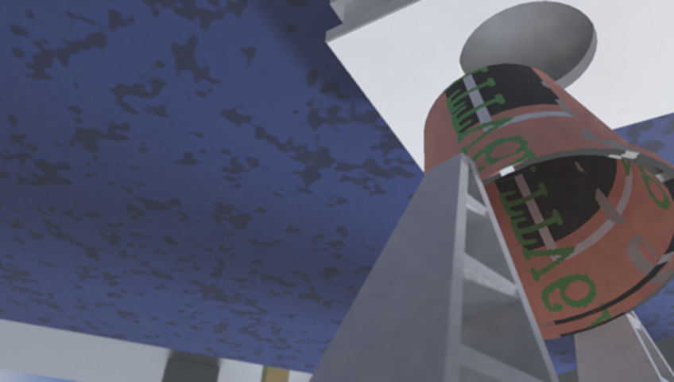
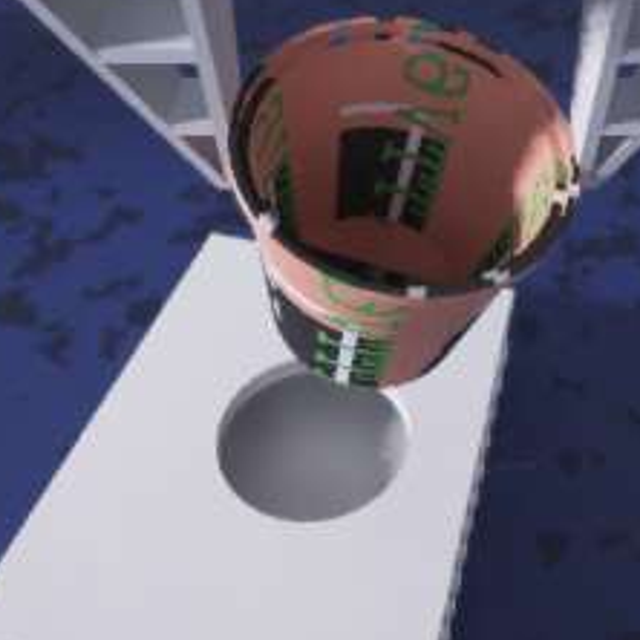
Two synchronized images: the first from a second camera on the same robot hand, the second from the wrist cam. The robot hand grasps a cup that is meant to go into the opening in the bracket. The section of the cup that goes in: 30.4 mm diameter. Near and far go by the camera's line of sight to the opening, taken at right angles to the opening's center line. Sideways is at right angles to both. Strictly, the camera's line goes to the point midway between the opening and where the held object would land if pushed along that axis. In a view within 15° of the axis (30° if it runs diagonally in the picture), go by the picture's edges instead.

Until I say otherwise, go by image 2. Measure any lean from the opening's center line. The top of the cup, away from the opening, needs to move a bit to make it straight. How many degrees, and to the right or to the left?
7° to the left

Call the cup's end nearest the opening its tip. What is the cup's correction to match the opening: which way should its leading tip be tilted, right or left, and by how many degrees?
Right, 7 degrees

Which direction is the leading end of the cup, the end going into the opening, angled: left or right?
left

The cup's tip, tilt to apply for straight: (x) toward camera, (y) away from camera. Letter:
x

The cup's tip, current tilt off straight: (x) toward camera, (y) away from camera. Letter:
y

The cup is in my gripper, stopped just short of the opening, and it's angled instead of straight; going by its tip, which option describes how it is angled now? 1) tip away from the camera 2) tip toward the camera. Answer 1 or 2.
1

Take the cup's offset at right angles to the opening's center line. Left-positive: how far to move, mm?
10.1 mm

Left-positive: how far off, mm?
-10.1 mm

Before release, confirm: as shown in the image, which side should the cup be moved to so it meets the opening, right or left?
Left

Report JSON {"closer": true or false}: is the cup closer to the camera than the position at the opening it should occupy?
{"closer": false}

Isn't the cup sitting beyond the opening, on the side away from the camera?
Yes

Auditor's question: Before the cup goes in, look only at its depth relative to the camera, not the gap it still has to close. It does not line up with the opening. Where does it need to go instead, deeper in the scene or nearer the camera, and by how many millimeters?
Nearer the camera, 5.3 mm
